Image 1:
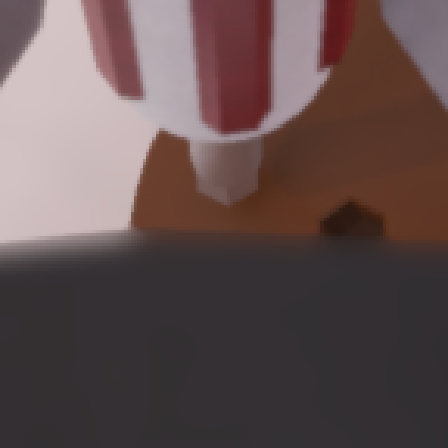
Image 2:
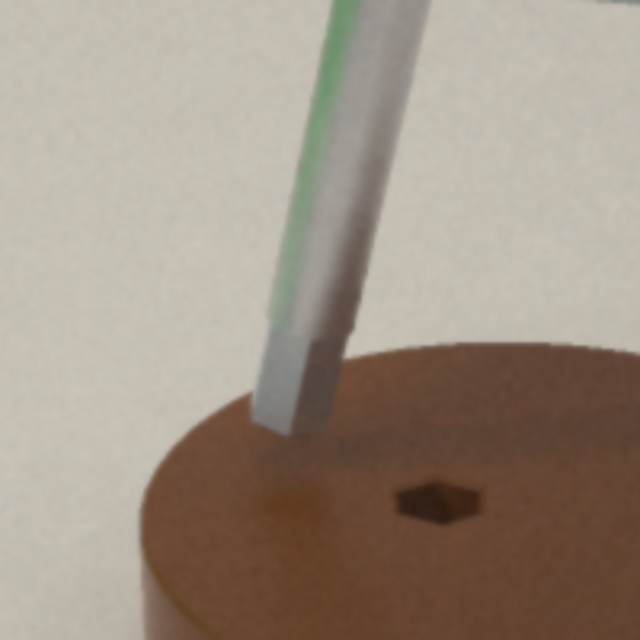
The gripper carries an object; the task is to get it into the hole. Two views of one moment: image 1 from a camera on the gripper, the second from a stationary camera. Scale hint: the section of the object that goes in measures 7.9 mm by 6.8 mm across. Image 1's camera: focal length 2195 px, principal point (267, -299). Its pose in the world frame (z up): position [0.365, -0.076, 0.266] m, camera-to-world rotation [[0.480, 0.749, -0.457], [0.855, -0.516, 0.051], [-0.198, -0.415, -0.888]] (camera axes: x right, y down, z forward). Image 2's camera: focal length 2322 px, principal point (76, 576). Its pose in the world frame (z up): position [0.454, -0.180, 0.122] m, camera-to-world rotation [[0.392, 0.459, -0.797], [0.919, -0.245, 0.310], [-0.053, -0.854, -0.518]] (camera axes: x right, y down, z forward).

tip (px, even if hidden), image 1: (227, 173)
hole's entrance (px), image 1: (351, 237)
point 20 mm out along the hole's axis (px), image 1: (320, 199)
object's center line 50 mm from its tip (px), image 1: (220, 46)
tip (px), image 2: (287, 420)
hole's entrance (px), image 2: (439, 499)
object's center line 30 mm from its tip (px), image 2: (358, 104)
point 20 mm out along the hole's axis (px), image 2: (446, 288)
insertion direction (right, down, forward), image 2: [0.05, 0.85, 0.52]
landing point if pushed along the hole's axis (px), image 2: (287, 460)
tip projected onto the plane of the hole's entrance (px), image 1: (235, 181)

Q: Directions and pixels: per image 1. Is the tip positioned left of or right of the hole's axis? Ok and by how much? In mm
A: left, 13 mm

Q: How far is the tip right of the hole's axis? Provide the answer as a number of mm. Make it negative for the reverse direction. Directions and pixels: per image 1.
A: -13

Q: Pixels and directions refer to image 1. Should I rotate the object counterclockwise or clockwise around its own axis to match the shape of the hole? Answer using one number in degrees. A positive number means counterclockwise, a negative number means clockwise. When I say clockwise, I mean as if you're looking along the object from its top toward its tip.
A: 0.0

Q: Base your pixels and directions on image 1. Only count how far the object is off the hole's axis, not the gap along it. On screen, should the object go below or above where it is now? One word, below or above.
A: below

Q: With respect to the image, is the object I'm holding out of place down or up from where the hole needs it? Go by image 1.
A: up

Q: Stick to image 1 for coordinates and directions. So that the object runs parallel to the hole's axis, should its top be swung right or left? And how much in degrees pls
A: left, 11.6 degrees

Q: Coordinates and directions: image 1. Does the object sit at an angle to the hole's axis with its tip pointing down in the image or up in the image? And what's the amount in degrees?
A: down, 0.4 degrees

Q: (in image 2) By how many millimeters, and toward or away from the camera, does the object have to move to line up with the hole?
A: 7 mm toward the camera.

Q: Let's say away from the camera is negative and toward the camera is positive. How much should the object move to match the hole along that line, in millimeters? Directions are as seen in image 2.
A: +7 mm
